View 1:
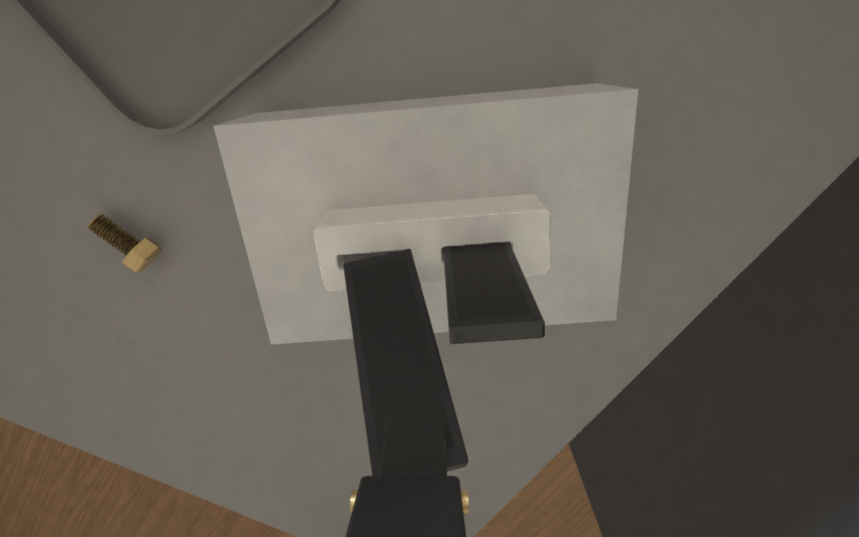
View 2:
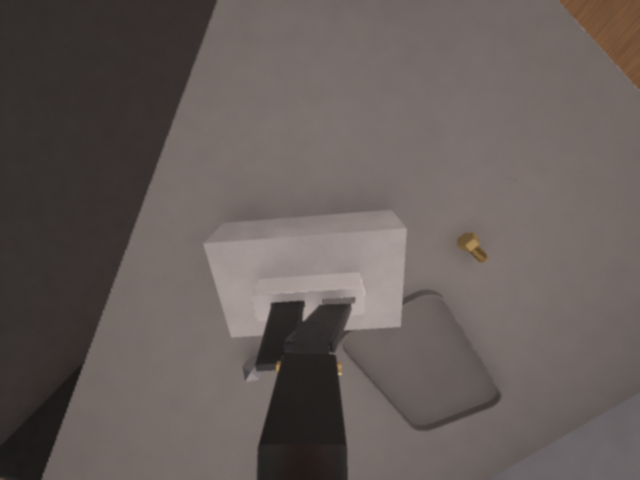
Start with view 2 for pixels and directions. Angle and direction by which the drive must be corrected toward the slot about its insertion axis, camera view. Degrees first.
3° clockwise
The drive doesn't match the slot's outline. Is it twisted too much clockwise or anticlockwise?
anticlockwise
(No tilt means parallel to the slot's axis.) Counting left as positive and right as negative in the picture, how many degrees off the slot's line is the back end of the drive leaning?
10°
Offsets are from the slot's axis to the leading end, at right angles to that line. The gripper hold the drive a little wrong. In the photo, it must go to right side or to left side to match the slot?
Right side
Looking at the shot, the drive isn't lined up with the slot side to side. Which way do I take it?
Right
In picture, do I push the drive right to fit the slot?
Yes
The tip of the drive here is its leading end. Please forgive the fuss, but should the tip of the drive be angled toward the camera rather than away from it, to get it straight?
Yes
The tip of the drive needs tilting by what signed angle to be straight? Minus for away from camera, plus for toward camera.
+26°
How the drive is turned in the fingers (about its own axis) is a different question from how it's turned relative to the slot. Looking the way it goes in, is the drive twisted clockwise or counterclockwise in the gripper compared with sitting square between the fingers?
It's twisted counterclockwise in the gripper.
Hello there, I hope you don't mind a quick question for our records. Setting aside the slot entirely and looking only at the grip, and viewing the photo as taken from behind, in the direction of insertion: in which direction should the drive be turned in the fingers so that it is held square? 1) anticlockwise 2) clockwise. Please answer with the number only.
2
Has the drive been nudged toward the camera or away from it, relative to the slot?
Away from it
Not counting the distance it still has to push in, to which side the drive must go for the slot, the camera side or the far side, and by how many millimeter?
To the camera side, 2.3 mm.
